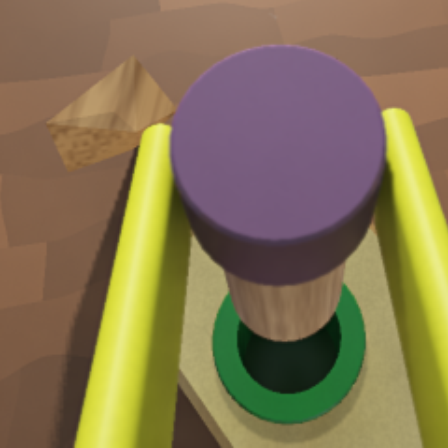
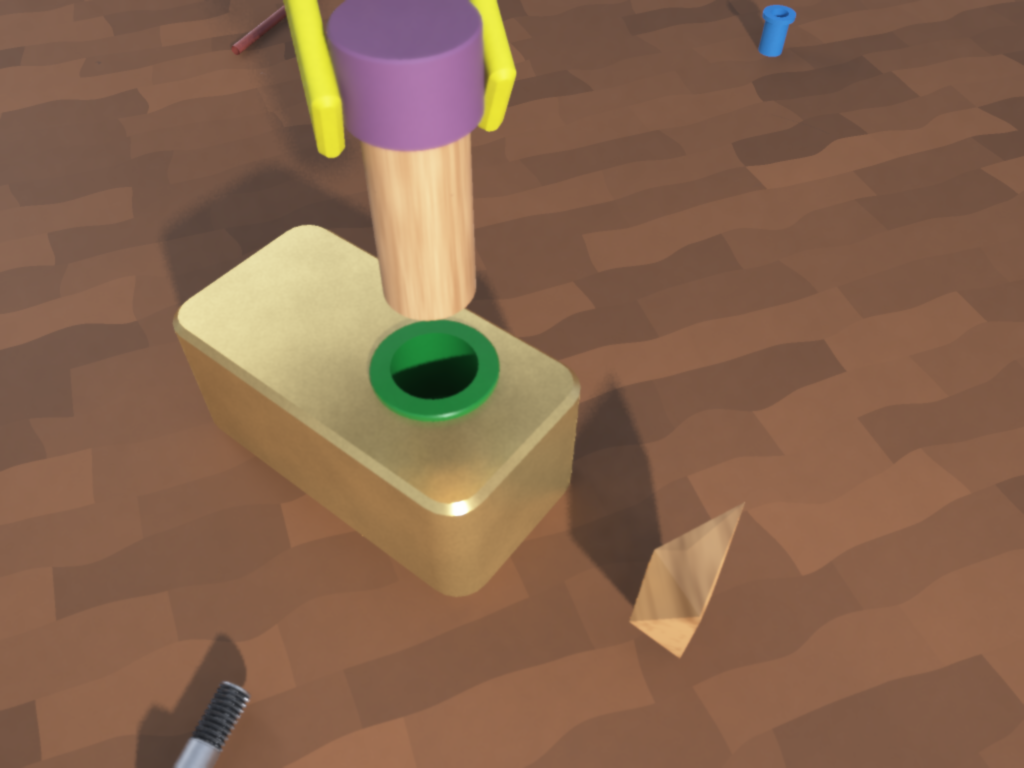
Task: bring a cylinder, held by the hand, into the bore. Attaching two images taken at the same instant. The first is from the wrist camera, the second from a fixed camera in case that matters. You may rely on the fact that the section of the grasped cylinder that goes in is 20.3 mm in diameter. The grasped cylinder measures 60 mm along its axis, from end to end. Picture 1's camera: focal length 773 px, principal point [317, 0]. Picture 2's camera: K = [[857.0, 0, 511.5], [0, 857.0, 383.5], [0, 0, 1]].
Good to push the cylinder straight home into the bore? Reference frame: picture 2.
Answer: Not yet. Shift the cylinder 3.0 mm further from the camera. Then push it straight in.
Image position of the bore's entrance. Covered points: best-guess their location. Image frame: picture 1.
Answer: [289, 336]
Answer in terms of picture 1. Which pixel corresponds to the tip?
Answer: [285, 281]
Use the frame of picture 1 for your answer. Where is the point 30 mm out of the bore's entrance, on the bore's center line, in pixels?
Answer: [286, 297]
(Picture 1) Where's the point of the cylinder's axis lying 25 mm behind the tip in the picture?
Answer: [283, 235]
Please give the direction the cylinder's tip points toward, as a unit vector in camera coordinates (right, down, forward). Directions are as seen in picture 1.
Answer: [-0.02, 0.58, 0.81]
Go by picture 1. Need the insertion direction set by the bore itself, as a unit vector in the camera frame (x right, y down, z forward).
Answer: [-0.02, 0.58, 0.81]
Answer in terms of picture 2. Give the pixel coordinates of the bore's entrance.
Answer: [434, 365]
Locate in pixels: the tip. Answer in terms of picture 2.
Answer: [429, 286]
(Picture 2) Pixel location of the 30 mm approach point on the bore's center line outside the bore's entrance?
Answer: [426, 275]
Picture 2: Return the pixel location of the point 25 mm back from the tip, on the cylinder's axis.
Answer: [420, 194]
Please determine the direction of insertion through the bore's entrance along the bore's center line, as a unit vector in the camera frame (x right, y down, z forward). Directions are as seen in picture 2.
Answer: [-0.01, 0.64, 0.77]
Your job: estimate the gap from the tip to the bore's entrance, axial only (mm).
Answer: 29.4
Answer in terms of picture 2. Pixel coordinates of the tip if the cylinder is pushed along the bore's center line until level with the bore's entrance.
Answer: [437, 374]
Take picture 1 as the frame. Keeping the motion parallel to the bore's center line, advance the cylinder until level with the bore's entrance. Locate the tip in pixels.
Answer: [288, 320]
